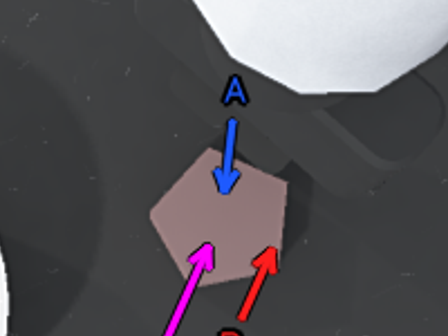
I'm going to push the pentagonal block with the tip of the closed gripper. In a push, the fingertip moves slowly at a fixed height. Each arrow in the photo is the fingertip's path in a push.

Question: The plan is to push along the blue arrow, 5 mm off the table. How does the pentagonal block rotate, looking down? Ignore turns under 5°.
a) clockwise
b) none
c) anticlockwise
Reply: b
